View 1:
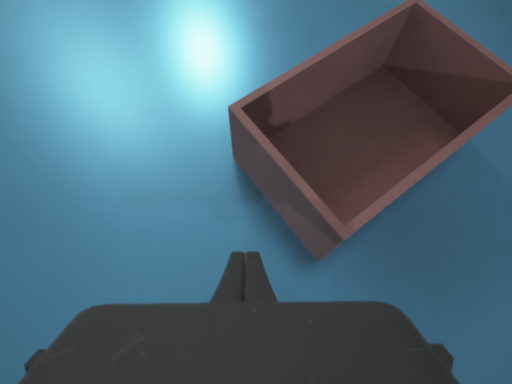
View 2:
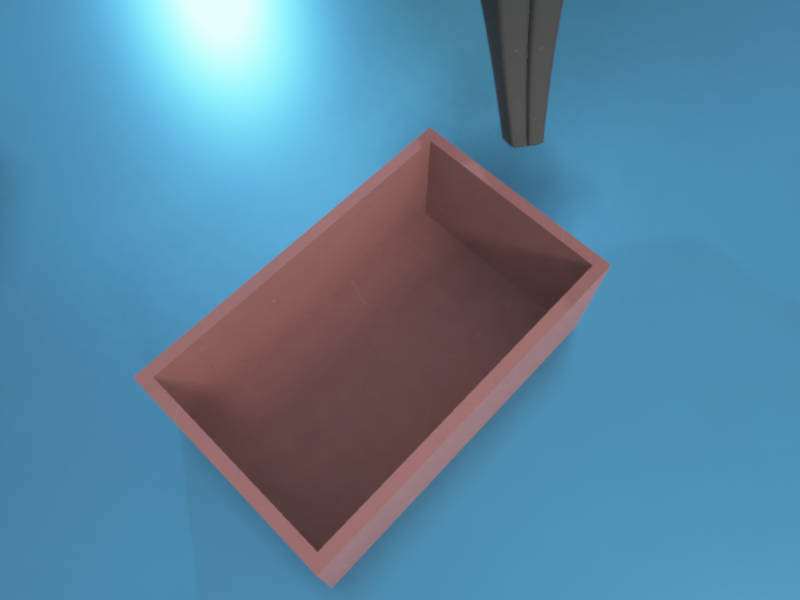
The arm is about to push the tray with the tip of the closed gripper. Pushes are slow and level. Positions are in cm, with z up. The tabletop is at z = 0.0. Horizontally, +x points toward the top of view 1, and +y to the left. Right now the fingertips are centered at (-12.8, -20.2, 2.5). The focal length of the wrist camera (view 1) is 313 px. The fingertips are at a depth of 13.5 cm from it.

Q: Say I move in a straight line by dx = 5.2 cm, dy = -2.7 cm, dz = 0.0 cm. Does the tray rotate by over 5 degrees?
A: Yes.

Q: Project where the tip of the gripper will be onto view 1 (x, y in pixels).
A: (300, 158)

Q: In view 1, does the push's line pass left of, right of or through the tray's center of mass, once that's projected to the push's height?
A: Left of it
